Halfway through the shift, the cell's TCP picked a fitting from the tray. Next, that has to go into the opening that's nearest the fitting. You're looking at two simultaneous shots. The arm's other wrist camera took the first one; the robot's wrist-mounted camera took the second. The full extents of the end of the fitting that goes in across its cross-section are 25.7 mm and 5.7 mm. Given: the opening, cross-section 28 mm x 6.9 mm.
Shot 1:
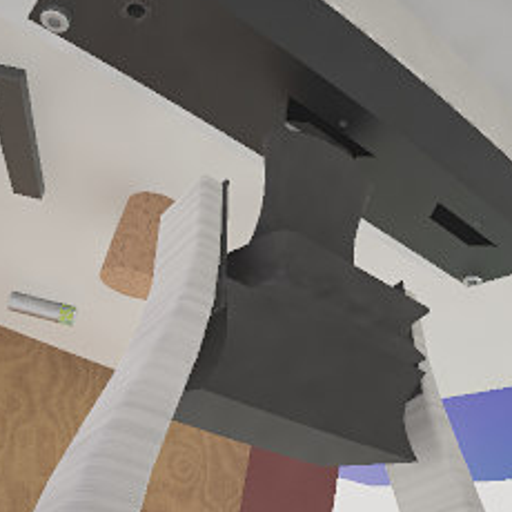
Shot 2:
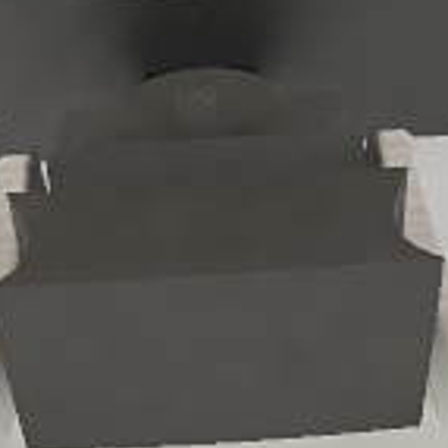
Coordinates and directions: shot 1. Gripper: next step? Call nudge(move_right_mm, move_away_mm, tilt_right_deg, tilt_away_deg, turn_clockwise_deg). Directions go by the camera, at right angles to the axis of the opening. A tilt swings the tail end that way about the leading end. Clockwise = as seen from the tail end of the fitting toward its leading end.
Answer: nudge(0.0, 0.0, 0, 0, 0)
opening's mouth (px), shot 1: (324, 133)
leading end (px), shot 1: (324, 138)
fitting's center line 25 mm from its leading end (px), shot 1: (308, 231)
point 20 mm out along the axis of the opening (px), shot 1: (313, 205)
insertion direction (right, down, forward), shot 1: [0.16, -0.88, 0.44]
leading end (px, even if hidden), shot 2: (200, 90)
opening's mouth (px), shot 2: (200, 86)
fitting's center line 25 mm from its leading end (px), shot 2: (206, 165)
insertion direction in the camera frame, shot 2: [-0.02, -0.55, 0.84]
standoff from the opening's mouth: 1.5 mm
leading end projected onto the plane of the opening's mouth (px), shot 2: (200, 86)
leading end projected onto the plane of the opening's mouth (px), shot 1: (324, 133)
